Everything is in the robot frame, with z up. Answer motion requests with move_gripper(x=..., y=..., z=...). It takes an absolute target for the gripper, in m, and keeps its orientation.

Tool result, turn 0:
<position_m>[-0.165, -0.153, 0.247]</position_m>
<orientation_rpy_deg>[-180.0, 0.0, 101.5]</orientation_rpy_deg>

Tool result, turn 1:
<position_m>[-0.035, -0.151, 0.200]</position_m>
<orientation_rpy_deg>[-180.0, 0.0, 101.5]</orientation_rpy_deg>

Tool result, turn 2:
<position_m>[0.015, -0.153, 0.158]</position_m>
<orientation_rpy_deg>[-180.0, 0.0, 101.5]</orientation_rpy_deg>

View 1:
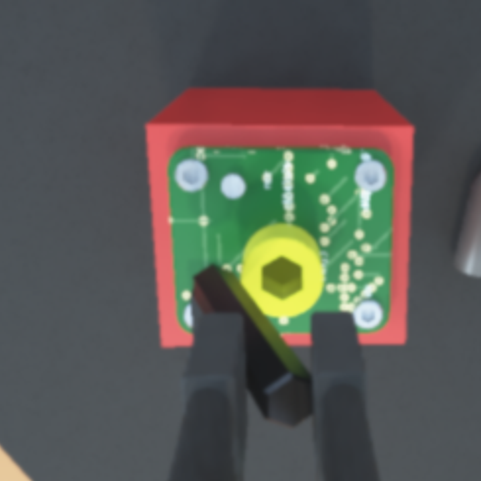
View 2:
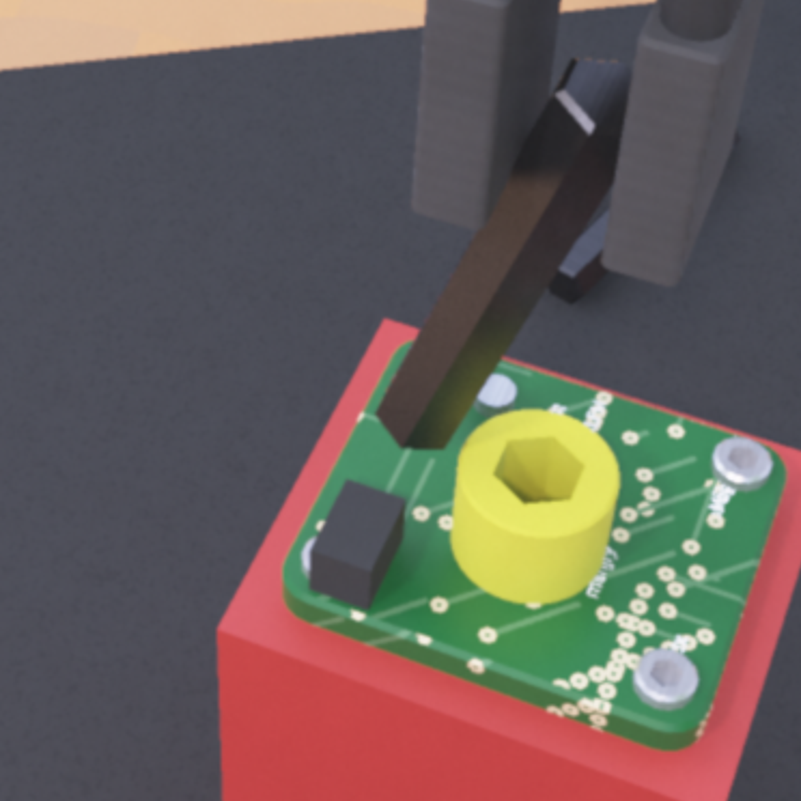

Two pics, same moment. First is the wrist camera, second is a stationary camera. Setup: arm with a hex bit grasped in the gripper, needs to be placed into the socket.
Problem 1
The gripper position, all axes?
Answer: [0.015, -0.153, 0.158]

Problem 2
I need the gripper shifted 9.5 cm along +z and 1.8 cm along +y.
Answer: move_gripper(x=0.015, y=-0.135, z=0.253)

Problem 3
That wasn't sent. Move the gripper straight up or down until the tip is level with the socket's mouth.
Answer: move_gripper(x=0.015, y=-0.153, z=0.156)

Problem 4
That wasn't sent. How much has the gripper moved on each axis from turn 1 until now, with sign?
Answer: [0.050, -0.002, -0.042]
